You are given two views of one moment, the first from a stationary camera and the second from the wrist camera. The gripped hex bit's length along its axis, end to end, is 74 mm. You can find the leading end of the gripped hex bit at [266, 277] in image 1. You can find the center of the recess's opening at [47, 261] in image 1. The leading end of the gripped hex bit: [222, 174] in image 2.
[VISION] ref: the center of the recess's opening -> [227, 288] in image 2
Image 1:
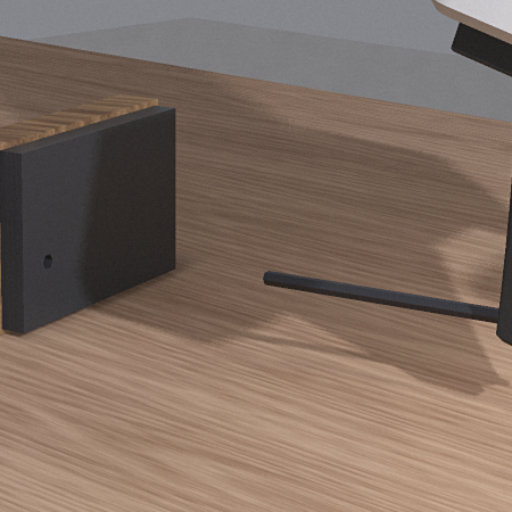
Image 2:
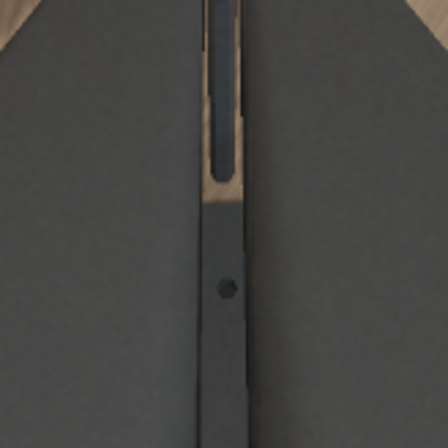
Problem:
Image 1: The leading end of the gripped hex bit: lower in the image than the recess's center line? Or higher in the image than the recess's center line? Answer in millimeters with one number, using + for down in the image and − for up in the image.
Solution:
-4.6
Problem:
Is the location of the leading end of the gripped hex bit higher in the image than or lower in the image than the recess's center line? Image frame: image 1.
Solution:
Higher
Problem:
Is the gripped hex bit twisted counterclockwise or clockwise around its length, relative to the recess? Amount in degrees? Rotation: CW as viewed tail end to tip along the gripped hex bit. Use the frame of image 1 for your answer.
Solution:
Can't tell exactly from this view: probably between 28° clockwise and 6° counterclockwise. I'd look again from closer, or from another side.
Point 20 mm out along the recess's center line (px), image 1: [119, 274]
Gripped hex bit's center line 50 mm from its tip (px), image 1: [479, 312]
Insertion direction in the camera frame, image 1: [-0.84, -0.09, 0.53]
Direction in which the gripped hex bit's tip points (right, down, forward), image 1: [-0.85, -0.09, 0.52]
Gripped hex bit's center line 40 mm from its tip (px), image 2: [221, 20]
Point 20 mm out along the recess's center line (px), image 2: [228, 244]
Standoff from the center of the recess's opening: 57.6 mm
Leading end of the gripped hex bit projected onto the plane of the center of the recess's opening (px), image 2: [220, 315]
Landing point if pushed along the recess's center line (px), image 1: [50, 242]
